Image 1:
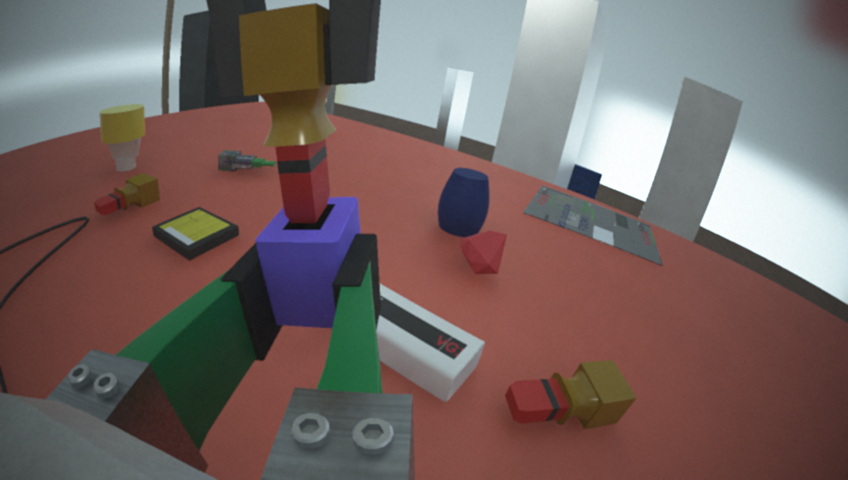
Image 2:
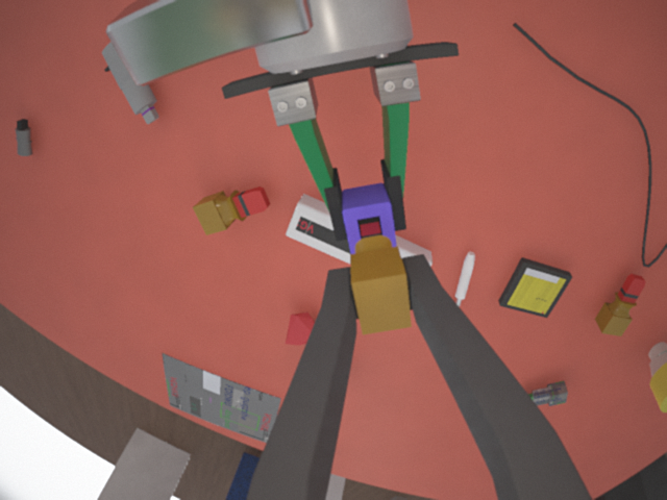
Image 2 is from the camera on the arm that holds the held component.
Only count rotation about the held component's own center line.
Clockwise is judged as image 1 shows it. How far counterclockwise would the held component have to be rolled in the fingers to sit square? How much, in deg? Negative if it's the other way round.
0
